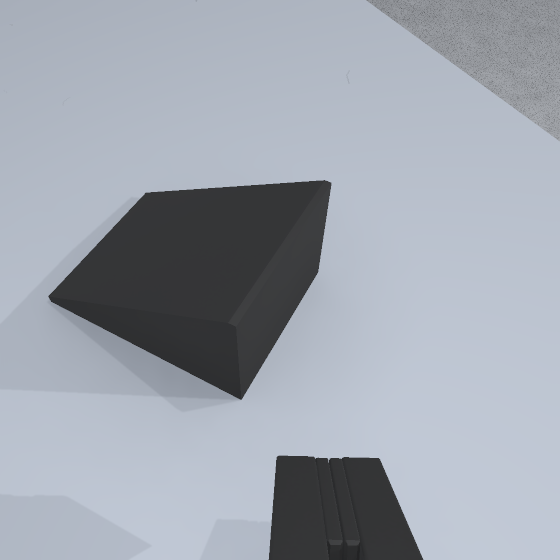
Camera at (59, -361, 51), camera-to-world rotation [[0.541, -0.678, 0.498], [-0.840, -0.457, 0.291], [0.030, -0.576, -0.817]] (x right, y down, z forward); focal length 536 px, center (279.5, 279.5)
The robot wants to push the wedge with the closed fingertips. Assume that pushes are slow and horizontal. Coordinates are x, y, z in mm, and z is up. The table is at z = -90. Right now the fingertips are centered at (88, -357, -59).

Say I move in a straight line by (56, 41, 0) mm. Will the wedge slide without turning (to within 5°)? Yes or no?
No

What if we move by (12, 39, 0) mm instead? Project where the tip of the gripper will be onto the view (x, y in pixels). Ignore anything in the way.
(204, 351)

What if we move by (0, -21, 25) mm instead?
(469, 532)

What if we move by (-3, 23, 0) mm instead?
(224, 442)

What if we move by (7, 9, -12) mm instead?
(302, 455)
